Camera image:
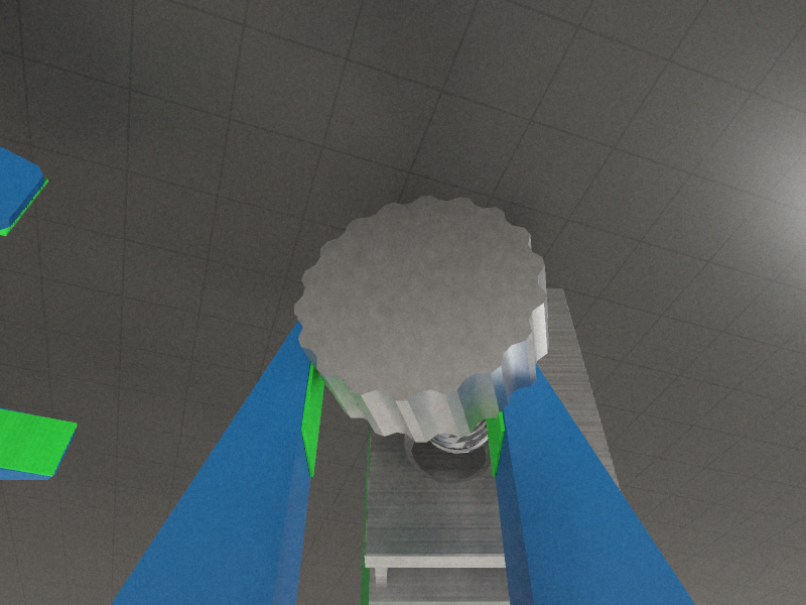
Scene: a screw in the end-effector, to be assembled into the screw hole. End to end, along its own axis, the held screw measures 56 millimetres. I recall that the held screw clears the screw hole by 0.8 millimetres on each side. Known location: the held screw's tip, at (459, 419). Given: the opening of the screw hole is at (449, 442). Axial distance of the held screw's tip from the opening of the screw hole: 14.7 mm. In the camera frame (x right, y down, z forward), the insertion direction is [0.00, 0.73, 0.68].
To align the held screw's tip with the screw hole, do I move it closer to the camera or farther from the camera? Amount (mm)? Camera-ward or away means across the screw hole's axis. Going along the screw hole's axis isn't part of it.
farther, 2.7 mm
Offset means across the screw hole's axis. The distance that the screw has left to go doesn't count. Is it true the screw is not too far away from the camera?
Yes
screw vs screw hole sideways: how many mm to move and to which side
2.0 mm, left
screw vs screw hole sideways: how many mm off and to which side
2.0 mm, right
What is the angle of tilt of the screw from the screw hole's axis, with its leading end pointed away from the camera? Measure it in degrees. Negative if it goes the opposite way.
11
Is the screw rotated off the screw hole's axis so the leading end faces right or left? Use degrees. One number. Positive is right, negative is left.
11
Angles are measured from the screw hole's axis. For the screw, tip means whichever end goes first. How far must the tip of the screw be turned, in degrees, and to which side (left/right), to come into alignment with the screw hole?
11 degrees, left
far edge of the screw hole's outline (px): (453, 411)
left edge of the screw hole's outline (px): (411, 437)
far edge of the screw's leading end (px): (461, 388)
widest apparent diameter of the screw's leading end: 70 px
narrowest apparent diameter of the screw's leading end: 63 px
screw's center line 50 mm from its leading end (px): (422, 305)
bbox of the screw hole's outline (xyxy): [411, 411, 488, 476]
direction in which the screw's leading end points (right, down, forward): [0.22, 0.59, 0.78]
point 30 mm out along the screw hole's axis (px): (456, 372)
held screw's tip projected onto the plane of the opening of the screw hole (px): (456, 451)
